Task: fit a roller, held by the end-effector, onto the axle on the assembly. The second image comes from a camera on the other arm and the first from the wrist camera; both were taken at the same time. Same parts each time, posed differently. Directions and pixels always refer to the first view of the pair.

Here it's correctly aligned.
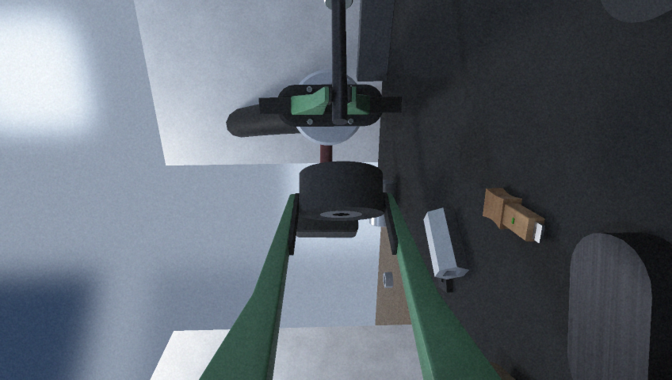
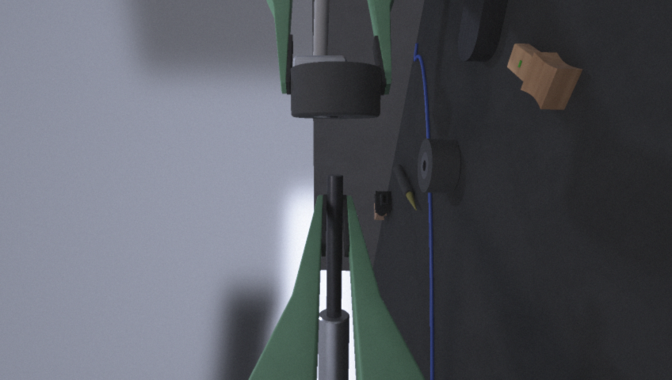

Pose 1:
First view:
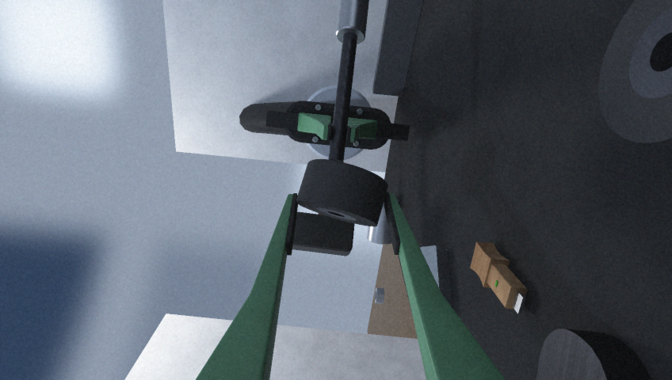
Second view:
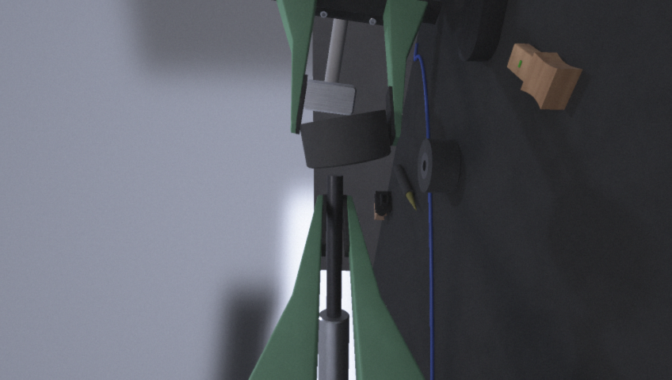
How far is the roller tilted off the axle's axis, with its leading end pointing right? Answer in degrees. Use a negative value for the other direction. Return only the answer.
+10
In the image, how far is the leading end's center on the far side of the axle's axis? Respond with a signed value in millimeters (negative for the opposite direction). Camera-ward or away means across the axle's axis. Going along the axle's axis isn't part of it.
-4
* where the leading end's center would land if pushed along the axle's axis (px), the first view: (349, 160)

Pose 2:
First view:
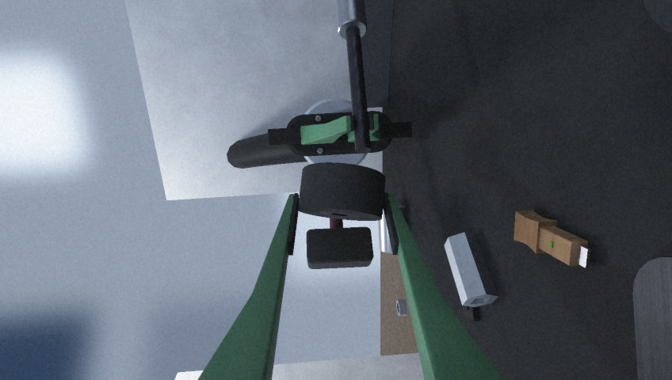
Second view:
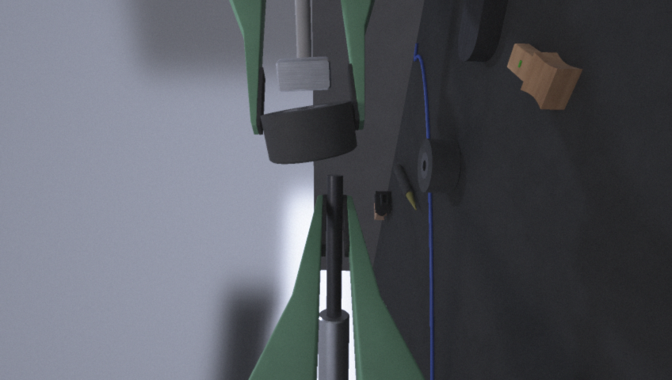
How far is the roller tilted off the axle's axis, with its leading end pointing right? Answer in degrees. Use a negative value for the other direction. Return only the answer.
+10
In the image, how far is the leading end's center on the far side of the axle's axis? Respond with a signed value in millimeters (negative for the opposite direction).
+2
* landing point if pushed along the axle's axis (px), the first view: (342, 153)

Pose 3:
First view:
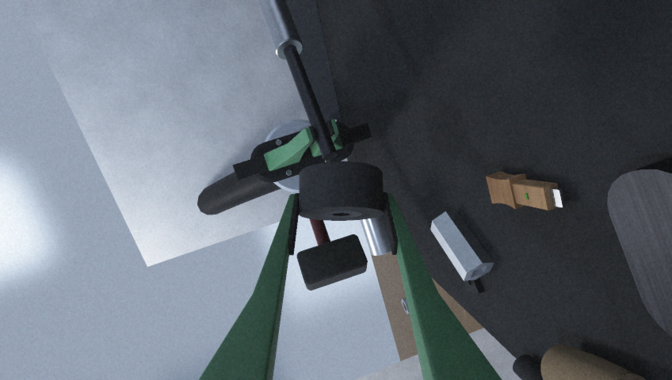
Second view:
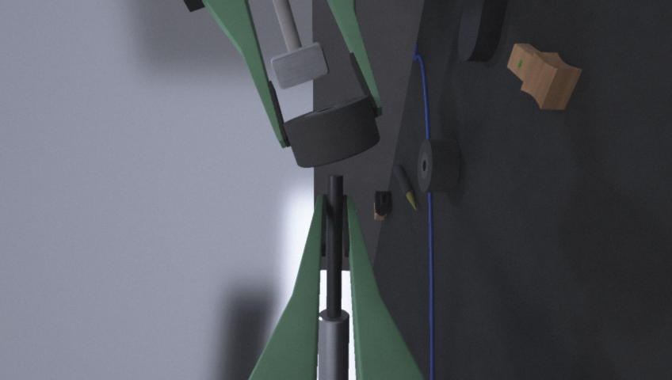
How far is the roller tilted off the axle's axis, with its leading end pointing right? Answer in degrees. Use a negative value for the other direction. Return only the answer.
+19
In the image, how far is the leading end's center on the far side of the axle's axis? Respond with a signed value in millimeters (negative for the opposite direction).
-1
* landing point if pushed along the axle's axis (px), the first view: (333, 154)

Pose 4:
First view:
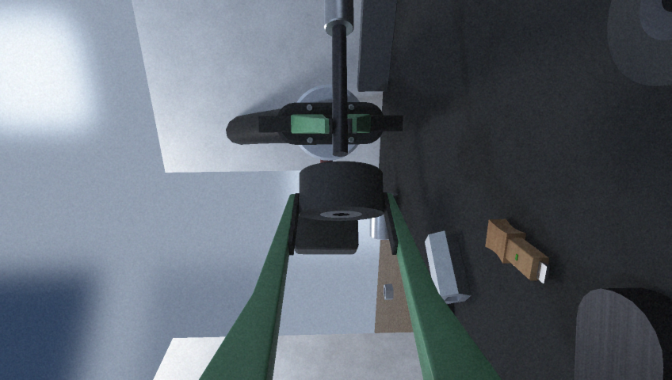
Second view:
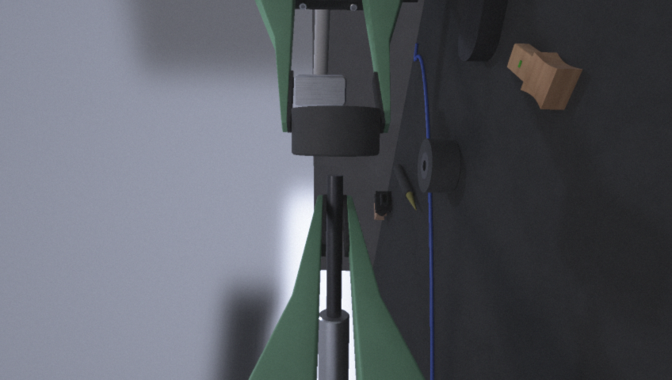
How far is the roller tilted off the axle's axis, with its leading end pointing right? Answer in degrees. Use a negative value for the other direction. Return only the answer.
0
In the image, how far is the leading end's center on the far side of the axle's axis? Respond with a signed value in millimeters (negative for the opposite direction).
0
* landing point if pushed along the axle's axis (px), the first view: (340, 154)

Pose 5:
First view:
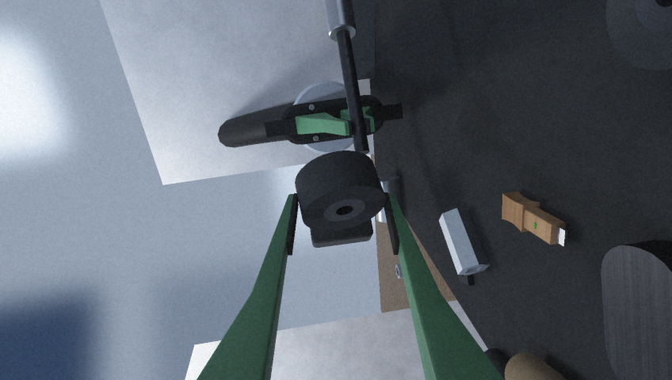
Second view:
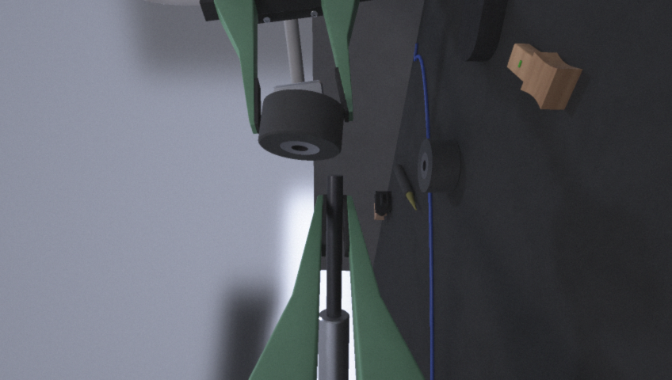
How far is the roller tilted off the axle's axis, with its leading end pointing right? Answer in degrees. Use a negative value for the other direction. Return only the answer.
-7
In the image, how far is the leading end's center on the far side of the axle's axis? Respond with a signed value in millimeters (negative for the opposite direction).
-10
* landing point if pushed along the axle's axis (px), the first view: (331, 152)
